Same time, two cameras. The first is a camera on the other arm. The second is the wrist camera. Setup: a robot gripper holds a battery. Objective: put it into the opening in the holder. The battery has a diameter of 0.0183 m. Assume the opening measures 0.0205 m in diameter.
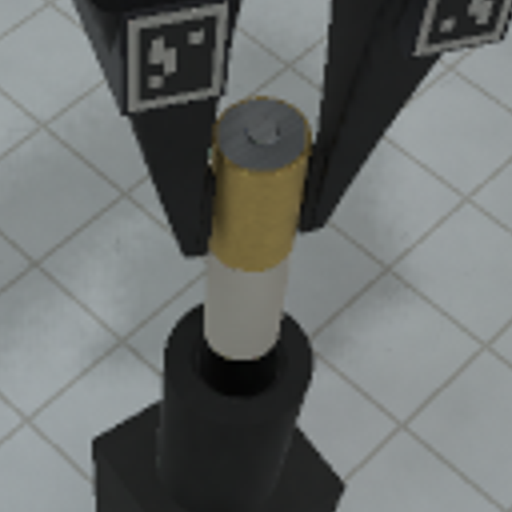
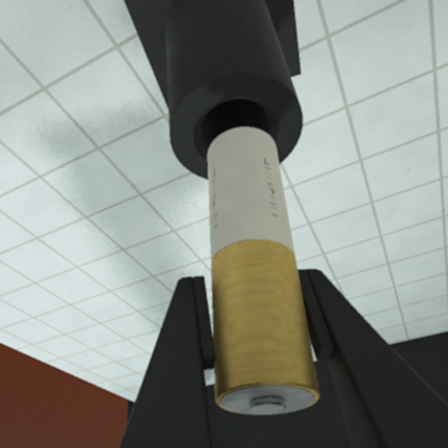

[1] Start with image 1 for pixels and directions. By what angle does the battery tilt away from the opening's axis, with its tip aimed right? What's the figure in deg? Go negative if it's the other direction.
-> +3
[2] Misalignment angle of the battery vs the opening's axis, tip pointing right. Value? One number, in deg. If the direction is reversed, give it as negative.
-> +3
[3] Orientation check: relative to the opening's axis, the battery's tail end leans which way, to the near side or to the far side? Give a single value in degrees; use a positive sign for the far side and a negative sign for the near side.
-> -2
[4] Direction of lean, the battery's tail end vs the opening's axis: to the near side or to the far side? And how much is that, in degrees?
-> 2° to the near side
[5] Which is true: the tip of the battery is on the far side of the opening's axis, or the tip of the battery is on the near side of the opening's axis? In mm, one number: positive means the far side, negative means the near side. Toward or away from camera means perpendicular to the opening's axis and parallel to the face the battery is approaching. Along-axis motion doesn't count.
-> +2
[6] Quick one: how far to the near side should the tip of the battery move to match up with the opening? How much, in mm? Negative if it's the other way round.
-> +2
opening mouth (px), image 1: [238, 359]
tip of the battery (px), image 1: [241, 328]
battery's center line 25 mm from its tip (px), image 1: [247, 266]
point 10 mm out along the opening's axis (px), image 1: [243, 337]
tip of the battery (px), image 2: [241, 154]
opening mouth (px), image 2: [235, 134]
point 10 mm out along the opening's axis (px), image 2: [240, 158]
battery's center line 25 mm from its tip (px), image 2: [249, 226]
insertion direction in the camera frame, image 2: [-0.05, -0.80, 0.59]
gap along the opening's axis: 11 mm
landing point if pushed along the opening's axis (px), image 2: [237, 128]
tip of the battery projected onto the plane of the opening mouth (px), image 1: [236, 352]
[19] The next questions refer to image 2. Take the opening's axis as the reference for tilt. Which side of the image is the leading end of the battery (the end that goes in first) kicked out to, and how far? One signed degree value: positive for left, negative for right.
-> -3°
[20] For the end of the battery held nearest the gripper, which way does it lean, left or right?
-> left
